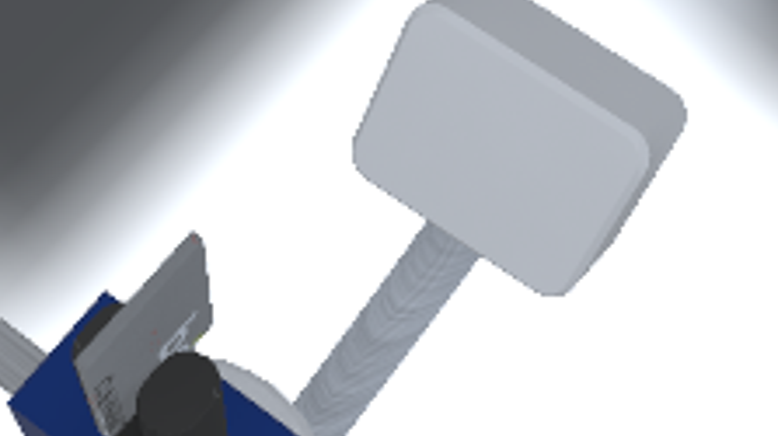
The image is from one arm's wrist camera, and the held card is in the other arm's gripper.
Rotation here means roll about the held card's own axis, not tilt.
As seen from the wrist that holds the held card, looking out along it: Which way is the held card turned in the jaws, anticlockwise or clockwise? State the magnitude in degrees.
Anticlockwise, 1°
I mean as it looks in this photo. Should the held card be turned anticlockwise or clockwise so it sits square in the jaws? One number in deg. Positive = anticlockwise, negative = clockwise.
1
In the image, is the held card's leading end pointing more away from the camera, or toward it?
Toward
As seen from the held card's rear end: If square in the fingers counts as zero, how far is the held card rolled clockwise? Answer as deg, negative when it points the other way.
-1
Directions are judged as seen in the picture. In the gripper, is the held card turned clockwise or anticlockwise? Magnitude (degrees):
Clockwise, 1°
